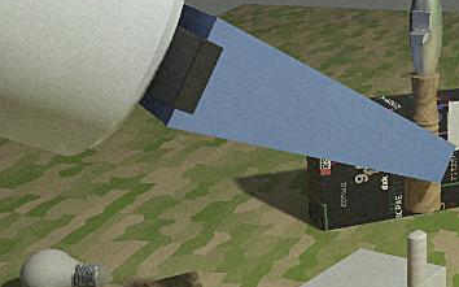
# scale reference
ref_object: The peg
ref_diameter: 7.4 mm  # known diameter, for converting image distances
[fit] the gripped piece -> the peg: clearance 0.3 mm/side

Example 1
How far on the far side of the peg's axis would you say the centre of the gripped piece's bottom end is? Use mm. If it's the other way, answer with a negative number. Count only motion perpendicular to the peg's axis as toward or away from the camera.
-0.9
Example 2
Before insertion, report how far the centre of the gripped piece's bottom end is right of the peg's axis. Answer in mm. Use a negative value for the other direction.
2.2
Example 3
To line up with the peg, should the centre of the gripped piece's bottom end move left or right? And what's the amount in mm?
2.2 mm left
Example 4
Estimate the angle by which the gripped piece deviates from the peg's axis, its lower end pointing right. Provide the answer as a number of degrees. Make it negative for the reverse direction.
-1
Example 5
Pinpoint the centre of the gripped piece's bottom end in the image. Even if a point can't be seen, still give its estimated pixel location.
(422, 206)
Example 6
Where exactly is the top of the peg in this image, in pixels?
(416, 232)
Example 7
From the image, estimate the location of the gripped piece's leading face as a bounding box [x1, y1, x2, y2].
[405, 200, 440, 213]
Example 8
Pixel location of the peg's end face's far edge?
(416, 230)
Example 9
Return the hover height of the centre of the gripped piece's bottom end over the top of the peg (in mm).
10.9
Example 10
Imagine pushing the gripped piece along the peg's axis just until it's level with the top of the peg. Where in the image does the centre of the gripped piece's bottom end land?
(422, 233)
